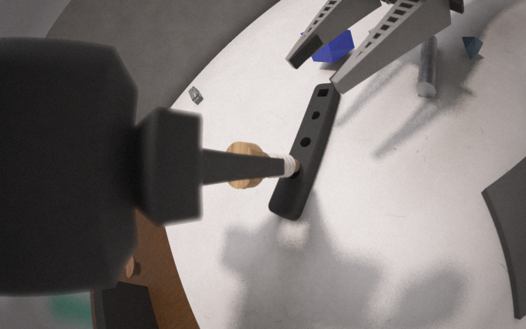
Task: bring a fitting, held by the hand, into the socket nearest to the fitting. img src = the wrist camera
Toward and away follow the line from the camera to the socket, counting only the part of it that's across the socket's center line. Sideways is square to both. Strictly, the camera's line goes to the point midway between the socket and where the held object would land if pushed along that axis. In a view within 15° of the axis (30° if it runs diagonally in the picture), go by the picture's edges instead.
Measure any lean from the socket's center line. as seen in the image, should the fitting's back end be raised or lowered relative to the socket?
it should be raised.
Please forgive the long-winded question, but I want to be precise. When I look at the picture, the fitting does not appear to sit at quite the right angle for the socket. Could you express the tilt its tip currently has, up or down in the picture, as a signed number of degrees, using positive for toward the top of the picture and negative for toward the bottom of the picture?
+23°
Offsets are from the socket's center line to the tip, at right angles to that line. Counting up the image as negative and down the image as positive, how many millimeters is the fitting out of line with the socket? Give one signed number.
-4.0 mm
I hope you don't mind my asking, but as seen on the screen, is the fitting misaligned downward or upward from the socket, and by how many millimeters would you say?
Upward, 4.0 mm
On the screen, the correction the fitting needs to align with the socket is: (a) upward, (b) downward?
(b) downward
